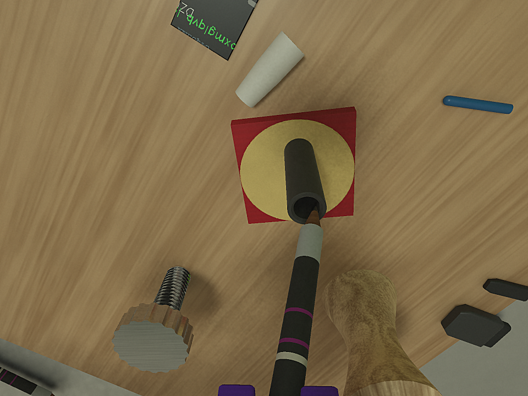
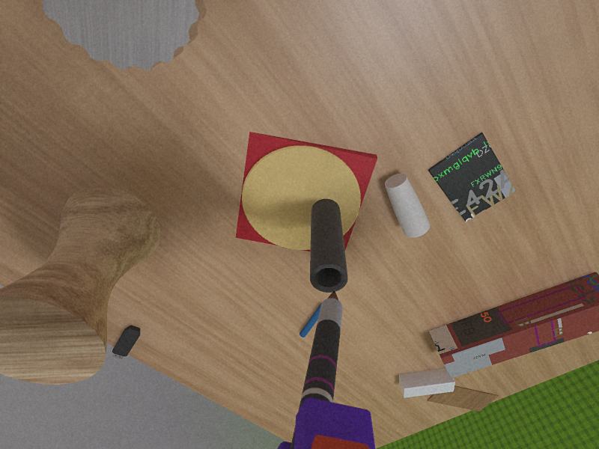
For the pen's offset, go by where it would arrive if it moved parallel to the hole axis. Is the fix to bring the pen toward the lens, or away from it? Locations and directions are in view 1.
Away from the lens, 3.1 mm.

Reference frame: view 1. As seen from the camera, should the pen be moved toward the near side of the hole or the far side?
far

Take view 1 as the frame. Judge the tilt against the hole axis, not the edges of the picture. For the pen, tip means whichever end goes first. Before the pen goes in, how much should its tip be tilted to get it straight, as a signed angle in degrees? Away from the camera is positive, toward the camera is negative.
+9.6°

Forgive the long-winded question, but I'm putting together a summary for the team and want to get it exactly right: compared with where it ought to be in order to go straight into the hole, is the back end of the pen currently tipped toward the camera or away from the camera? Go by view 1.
Away

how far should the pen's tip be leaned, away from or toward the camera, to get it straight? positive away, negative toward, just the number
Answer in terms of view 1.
+9.6°

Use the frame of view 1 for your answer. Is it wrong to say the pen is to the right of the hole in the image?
No

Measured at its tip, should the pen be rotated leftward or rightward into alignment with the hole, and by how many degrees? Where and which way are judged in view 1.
Leftward, 13.2°
